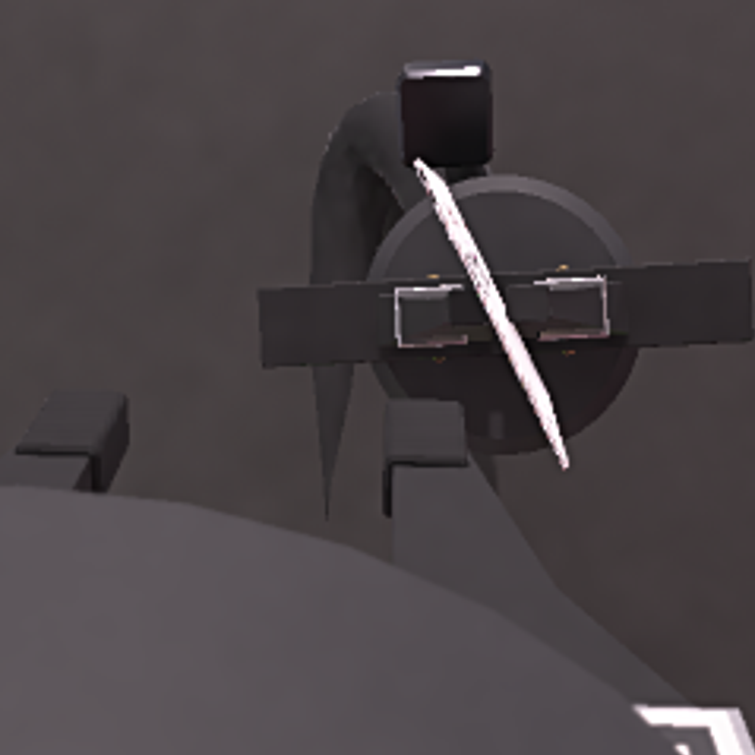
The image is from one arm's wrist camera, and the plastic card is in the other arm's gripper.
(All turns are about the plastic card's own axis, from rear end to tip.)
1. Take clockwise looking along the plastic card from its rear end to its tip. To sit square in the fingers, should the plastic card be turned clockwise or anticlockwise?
anticlockwise
